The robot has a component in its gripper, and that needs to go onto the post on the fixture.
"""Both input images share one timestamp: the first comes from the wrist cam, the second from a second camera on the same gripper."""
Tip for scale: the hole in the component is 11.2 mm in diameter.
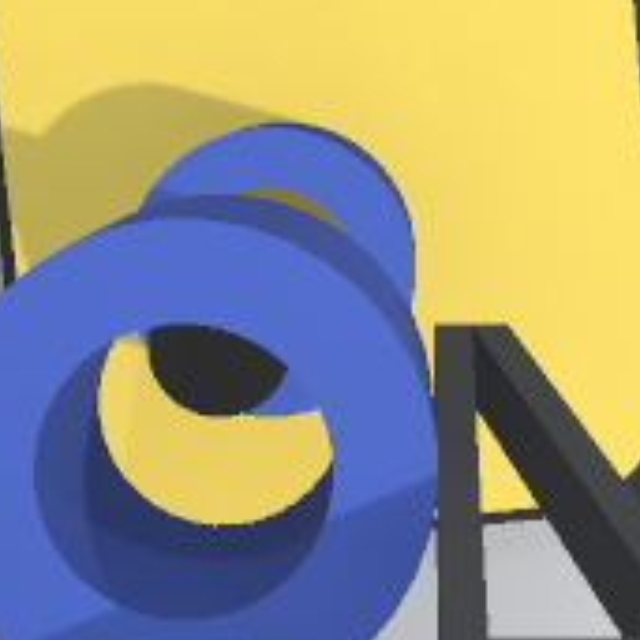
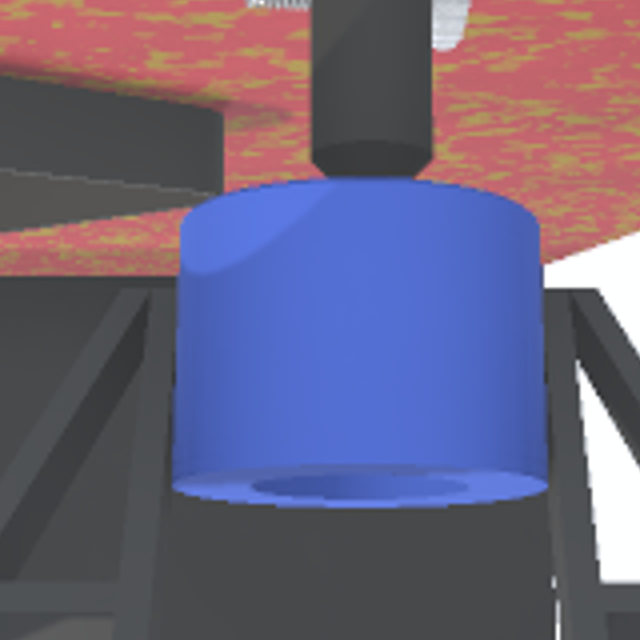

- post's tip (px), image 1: (215, 351)
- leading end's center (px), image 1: (222, 402)
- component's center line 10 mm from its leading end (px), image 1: (195, 451)
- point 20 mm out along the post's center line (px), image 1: (151, 442)
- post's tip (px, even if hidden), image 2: (371, 185)
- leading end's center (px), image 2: (360, 224)
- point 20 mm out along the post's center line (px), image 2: (372, 565)
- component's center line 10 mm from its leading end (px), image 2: (359, 414)
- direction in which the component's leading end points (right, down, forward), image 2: [0.00, -0.94, 0.34]
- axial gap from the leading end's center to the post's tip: 2.7 mm
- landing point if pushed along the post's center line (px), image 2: (360, 175)
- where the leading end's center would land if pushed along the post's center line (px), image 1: (228, 392)
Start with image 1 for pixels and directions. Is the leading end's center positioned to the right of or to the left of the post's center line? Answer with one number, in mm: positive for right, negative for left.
0.6
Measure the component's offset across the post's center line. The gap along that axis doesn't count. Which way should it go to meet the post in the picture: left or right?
Left
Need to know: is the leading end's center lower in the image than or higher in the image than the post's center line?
lower
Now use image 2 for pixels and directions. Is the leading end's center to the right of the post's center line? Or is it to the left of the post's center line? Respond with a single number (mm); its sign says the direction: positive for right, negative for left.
-0.6
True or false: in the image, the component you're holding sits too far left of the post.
True
